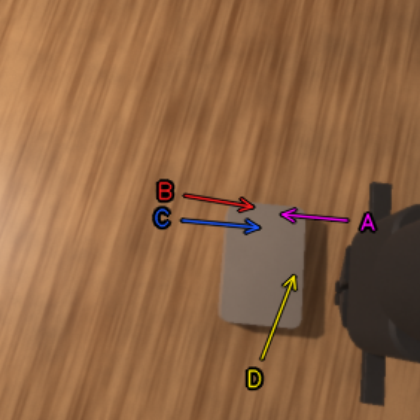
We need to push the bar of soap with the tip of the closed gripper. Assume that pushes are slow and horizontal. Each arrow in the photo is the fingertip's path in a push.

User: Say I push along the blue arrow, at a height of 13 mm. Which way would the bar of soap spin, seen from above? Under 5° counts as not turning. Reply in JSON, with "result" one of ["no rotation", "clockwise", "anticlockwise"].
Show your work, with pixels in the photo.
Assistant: The push goes from (182, 220) to (258, 227).
In the photo, it goes mostly right.
The center of mass is at (261, 265).
The push's line passes above the center of mass.
Pushing right, above the center of mass, turns it clockwise.
Answer: {"result": "clockwise"}
